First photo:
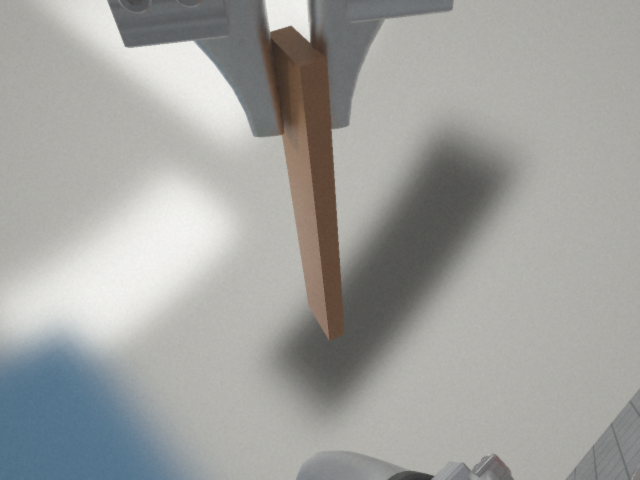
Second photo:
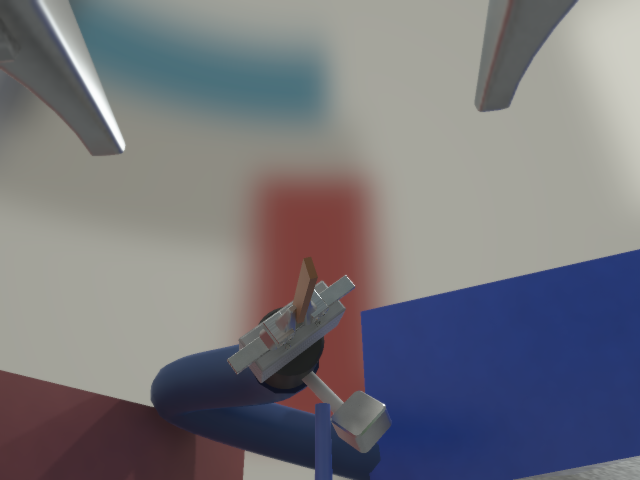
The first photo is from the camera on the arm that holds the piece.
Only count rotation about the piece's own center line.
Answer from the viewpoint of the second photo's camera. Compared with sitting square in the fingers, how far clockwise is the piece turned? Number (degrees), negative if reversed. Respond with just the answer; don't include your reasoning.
21
